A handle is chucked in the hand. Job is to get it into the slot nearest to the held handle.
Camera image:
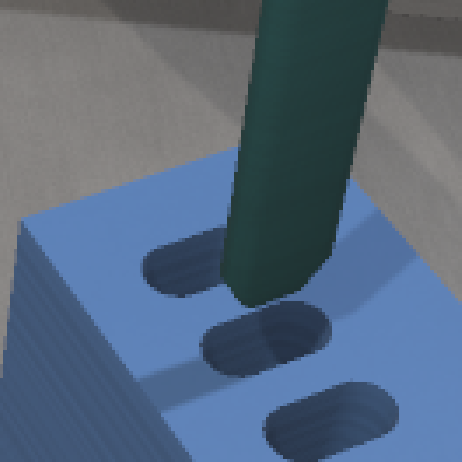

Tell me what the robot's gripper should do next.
Tilt the handle's tail end 3 degrees to the right and 3 degrees away from the viewer, pivoting on its bottom. Shift the handle 2.5 mm away from the viewer. Then guide it straight in.
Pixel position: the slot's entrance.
(266, 338)
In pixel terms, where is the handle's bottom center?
(270, 290)
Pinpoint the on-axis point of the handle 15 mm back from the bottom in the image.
(293, 170)
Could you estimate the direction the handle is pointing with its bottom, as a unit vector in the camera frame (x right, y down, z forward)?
[0.02, 0.59, 0.81]
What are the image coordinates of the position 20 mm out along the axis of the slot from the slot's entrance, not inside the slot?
(310, 182)
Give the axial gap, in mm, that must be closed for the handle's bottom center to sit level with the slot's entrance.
8.9 mm
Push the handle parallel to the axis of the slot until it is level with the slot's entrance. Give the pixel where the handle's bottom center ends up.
(252, 355)
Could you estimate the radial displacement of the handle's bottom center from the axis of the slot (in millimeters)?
2.6
